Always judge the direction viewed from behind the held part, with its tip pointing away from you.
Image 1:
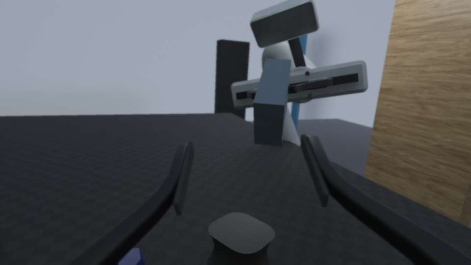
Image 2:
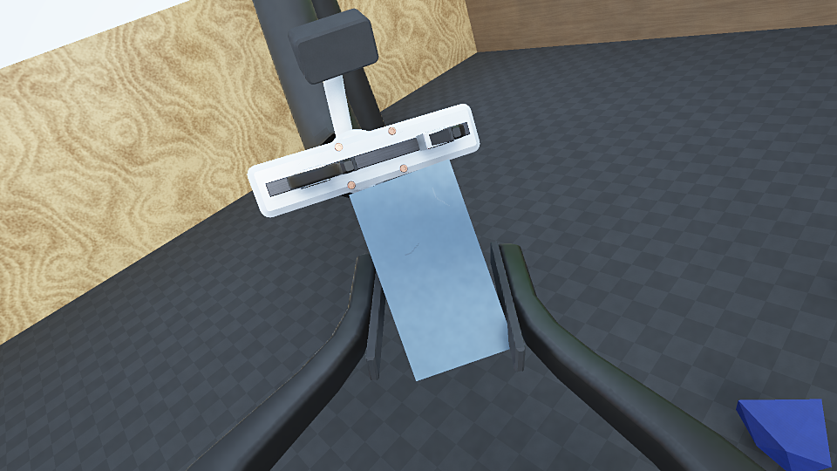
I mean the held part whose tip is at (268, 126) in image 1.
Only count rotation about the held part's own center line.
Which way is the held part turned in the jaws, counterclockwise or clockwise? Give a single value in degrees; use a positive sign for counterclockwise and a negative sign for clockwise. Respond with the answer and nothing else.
+16
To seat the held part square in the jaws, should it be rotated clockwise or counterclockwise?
clockwise
